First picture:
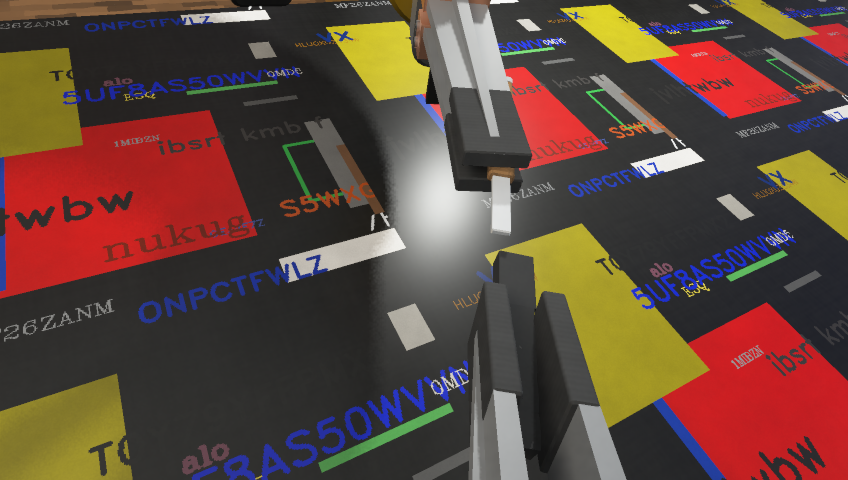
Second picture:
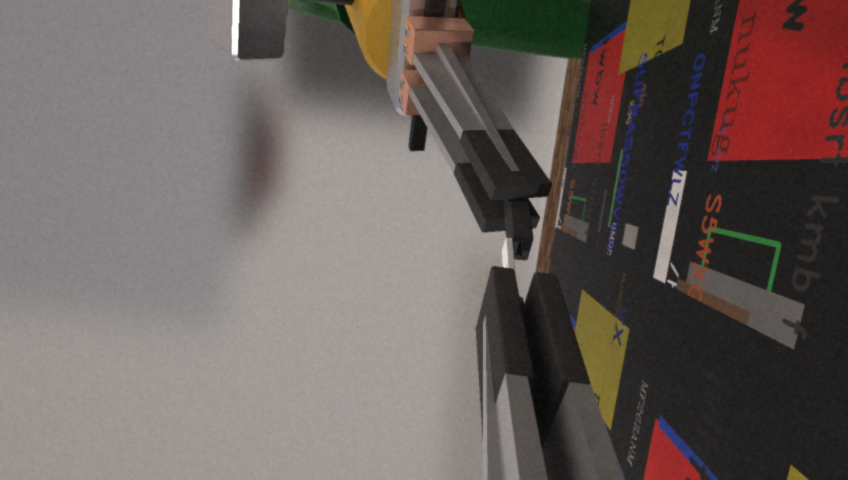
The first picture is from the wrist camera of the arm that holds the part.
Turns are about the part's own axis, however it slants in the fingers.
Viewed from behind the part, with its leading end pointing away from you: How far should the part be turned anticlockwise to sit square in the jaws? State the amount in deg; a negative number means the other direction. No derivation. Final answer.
3
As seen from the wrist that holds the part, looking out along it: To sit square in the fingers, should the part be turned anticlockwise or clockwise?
anticlockwise
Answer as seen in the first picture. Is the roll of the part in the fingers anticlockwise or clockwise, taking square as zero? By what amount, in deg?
3° clockwise
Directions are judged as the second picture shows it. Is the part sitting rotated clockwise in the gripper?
no
